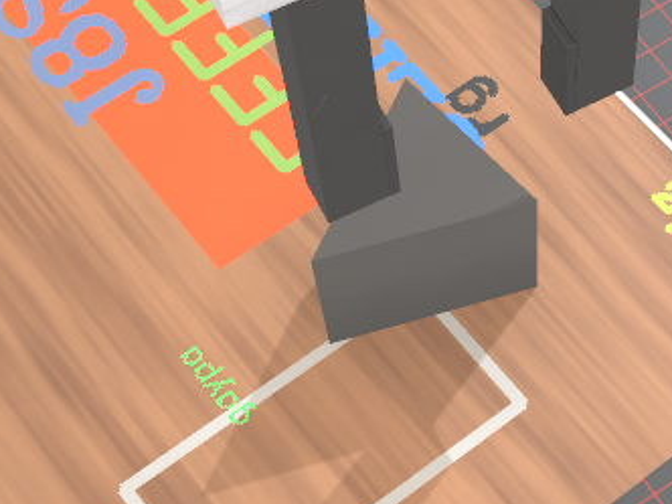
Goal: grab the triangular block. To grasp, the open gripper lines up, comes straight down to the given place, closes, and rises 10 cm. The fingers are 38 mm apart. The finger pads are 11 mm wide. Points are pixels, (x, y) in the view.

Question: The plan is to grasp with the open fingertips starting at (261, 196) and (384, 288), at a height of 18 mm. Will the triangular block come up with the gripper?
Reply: No.
